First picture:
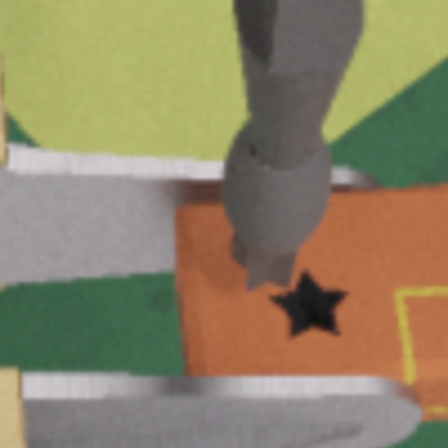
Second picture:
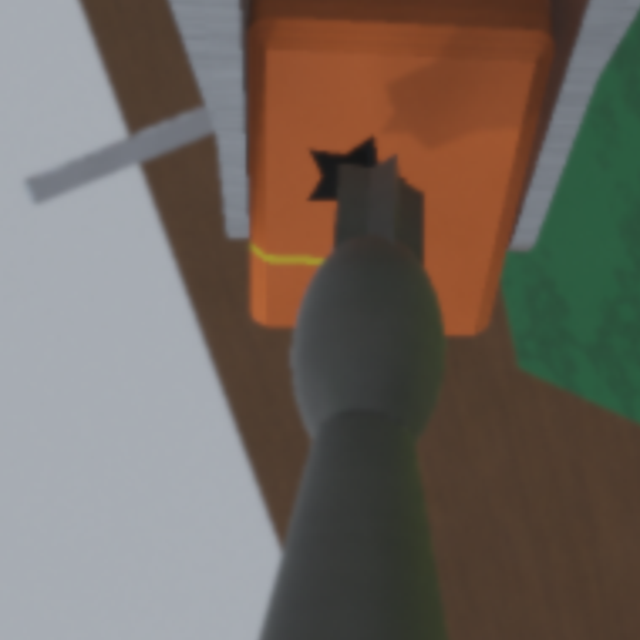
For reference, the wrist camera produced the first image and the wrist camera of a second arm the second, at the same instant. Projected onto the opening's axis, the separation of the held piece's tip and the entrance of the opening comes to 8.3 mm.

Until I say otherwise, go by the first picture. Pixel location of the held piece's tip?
[266, 265]

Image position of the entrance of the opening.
[310, 306]

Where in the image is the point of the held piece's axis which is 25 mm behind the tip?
[279, 164]

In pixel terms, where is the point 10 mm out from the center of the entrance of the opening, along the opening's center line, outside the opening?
[316, 270]

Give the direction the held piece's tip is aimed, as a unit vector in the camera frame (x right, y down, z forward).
[-0.01, 0.34, 0.94]

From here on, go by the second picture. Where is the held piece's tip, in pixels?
[376, 188]

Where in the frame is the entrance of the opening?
[352, 178]

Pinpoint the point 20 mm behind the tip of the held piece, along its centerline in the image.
[368, 344]

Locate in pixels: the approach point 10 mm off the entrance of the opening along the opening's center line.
[351, 246]

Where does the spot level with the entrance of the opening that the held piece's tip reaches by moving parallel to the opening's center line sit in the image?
[376, 130]

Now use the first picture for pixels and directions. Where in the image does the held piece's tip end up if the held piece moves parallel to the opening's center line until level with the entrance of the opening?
[262, 296]

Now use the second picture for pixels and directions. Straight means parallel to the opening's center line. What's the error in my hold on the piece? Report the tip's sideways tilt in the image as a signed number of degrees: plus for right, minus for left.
2°

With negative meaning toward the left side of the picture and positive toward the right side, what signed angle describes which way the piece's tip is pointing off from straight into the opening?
+2°

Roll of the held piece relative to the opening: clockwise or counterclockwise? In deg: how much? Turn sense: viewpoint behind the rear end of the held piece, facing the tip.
1° clockwise

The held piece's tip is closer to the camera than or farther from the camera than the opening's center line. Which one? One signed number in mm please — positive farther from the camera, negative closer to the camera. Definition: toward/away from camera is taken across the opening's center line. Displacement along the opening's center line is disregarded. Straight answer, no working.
-6

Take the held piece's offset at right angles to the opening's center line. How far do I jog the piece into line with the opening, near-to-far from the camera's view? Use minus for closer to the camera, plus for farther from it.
+6 mm

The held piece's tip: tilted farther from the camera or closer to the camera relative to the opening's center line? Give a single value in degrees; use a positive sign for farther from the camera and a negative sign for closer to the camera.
0
